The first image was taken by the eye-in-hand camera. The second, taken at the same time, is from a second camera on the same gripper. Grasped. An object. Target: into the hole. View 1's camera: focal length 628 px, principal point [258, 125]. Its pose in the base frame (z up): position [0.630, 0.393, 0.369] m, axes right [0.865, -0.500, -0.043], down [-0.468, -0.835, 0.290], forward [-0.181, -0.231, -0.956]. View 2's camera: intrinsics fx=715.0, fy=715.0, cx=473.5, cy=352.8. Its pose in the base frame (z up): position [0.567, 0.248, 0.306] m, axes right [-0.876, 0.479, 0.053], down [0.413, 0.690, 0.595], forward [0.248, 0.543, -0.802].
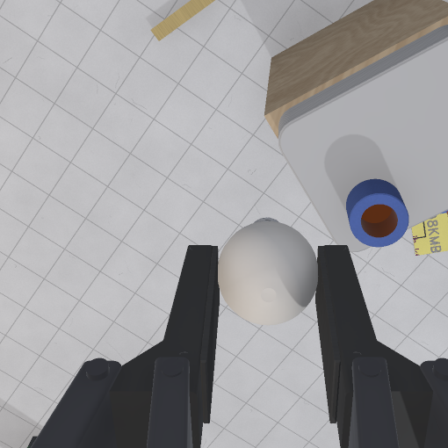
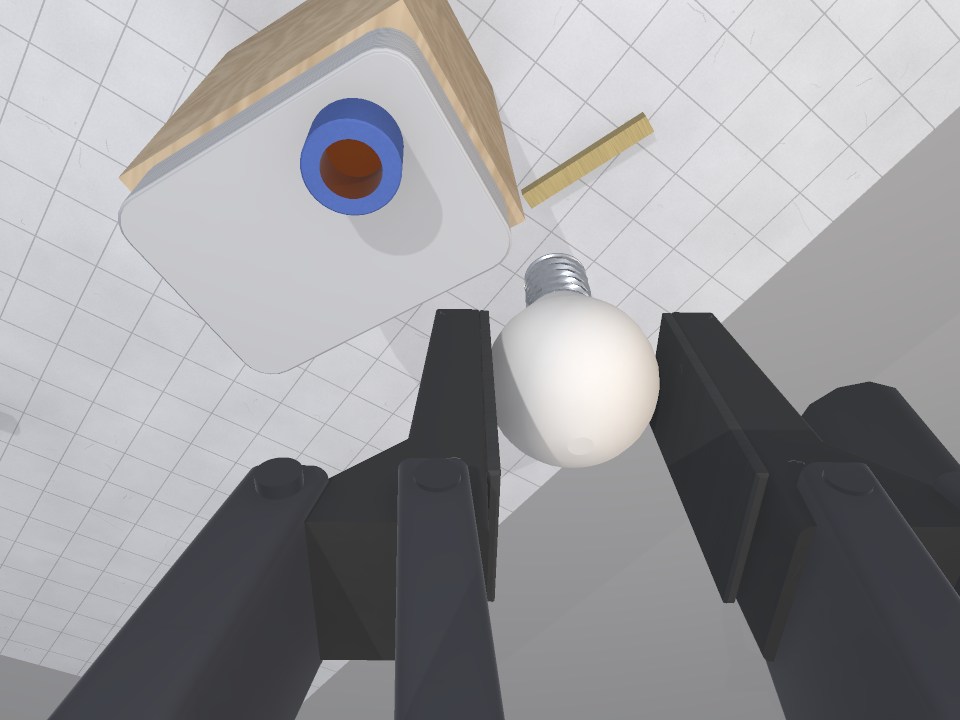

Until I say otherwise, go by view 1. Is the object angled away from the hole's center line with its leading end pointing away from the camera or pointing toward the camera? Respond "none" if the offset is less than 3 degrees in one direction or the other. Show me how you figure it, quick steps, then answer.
If it were straight, the object would be seen about 27° from end-on
It's seen about 21° from end-on
Its rear end leans 27 - 21 = 6° toward the camera, so its leading end points away from the camera
Answer: Away

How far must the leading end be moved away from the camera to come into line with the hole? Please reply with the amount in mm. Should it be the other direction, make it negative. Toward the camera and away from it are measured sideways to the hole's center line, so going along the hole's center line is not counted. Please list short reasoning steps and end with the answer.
View 1: leading end at [266, 234], hole at [379, 221]
View 2: leading end at [554, 277], hole at [351, 169]
Let g be the gap along the axis, d the offset away from view 1's camera, and s the offset to the right in view 1
s ≈ -37.9 mm
In view 1 it looks -5.7 mm out along the axis: 0.45 g + 0.88 d + 0.16 s = -5.7
In view 2 it looks 9.5 mm out along the axis: 0.39 g - 0.84 d + 0.39 s = 9.5
Solving: g = 30.1 mm, d = -15.0 mm
Answer: +15.0

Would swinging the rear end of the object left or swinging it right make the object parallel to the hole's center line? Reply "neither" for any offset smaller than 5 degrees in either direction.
neither
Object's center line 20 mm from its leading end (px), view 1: [267, 260]
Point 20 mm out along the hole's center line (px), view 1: [387, 247]
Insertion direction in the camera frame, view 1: [0.04, -0.29, 0.96]
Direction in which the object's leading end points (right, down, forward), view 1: [0.00, -0.19, 0.98]
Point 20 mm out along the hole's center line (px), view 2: [342, 211]
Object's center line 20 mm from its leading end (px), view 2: [565, 348]
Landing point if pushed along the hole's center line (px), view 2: [535, 208]
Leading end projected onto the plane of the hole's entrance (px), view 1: [269, 196]

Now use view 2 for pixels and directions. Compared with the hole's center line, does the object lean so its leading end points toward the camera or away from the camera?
Toward

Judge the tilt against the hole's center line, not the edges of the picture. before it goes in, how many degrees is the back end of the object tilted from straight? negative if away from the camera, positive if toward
-6°
